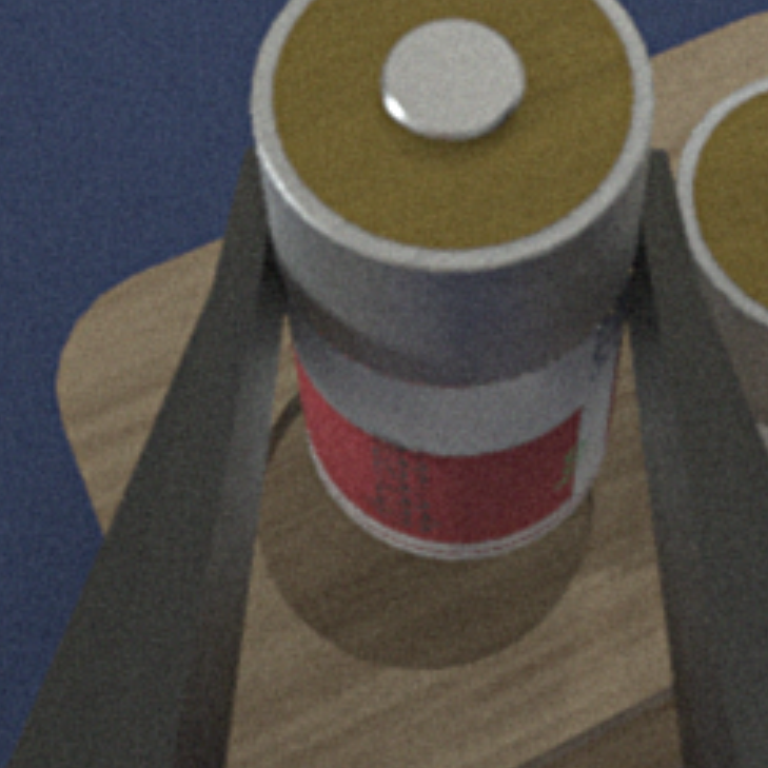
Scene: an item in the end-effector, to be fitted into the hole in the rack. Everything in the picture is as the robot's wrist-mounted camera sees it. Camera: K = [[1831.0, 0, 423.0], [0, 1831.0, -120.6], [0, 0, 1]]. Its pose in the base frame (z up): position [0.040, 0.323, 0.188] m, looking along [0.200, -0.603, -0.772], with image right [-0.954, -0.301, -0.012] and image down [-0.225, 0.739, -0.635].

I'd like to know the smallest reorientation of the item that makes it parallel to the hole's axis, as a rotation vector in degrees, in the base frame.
[0, -1, 0]
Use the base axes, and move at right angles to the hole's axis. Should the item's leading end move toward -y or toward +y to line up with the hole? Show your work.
Move to the right ≈ -3.1 mm, along [-0.95, -0.31, 0.00]
Move further from the camera ≈ -5.9 mm, along [0.31, -0.95, 0.00]
y: -3.1 × -0.31 + -5.9 × -0.95 = 6.6 mm
Final answer: +y
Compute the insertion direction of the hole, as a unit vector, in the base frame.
[0.00, 0.00, -1.00]
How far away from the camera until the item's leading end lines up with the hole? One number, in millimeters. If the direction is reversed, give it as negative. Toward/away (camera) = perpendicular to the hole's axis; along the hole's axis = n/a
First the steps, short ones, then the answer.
Leading end at [458, 407], hole at [423, 493]
Gap along the axis ≈ 3.9 mm
Pushed straight in, it lands at [458, 426]
Its miss has a component of 66.8 px further from the camera
Scale that way ≈ 11.31 px/mm
Offset = 66.8 / 11.31 = 5.9 mm
Final answer: -5.9
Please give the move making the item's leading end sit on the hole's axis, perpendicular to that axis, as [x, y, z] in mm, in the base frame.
[1.1, 6.6, 0.0]
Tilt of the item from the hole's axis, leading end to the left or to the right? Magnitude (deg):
Right, 1 degree
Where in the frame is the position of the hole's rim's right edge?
[592, 491]
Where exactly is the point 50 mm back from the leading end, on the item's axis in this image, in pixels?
[452, 86]
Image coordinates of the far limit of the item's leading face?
[455, 269]
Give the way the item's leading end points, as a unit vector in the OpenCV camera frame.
[0.02, 0.64, 0.77]
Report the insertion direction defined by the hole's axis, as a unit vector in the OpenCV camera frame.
[0.01, 0.64, 0.77]
